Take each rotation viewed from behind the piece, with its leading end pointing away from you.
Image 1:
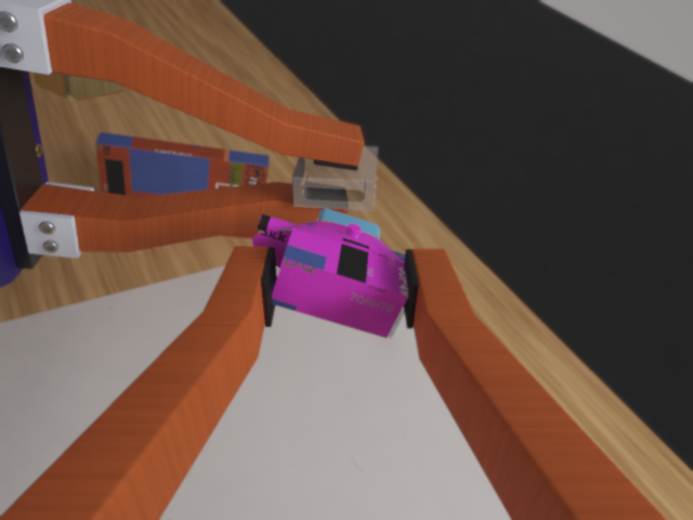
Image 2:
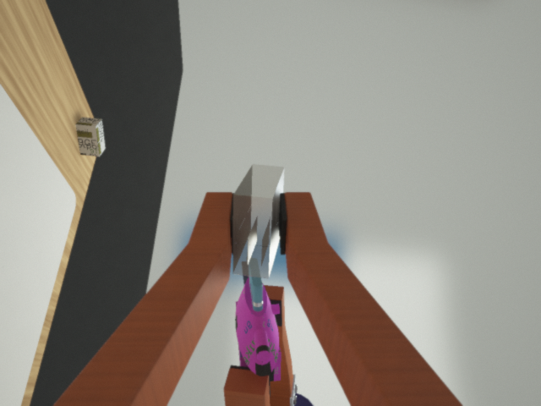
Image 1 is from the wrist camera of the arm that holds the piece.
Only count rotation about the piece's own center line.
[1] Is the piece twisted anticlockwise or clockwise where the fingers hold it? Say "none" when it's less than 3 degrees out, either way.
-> Clockwise
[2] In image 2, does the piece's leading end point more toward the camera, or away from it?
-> Toward
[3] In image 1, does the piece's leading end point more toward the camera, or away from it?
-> Away
